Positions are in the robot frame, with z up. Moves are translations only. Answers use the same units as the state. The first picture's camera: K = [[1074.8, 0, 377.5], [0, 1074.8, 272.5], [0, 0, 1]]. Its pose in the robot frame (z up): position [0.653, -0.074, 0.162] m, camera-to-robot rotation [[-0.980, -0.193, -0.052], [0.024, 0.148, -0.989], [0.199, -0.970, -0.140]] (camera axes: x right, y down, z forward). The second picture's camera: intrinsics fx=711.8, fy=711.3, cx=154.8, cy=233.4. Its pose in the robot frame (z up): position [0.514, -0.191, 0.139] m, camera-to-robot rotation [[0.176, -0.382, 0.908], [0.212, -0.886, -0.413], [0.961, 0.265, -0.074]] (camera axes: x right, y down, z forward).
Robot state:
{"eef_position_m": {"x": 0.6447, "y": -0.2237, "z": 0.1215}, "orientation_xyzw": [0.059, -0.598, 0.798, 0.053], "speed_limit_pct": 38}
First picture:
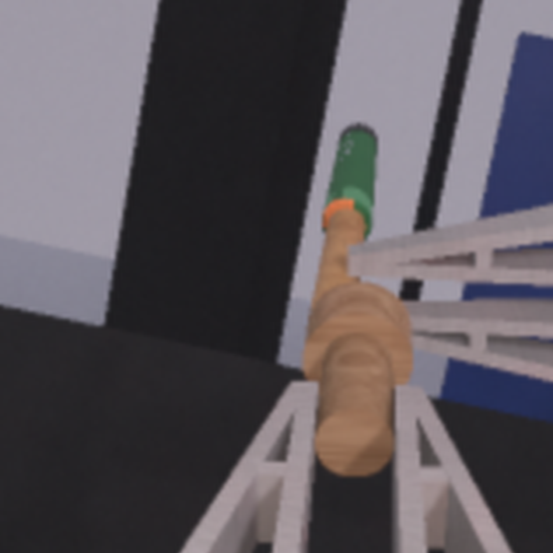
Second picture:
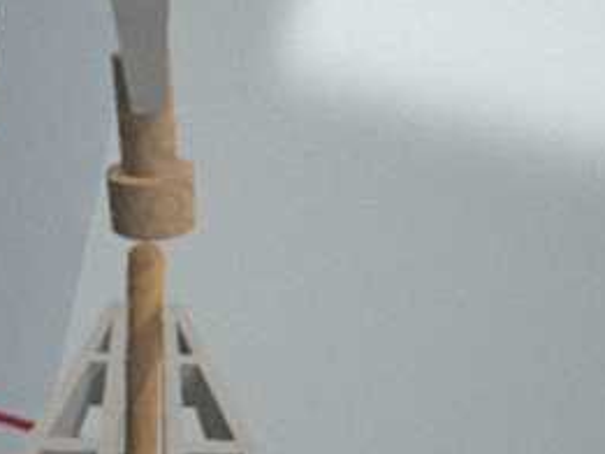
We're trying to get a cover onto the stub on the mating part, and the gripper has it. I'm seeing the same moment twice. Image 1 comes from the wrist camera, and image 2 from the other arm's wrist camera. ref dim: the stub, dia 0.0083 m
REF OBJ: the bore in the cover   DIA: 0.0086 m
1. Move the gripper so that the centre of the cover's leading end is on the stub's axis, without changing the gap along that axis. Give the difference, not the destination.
{"x": 0.0044, "y": -0.0004, "z": -0.0020}
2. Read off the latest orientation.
[0.059, -0.598, 0.798, 0.053]
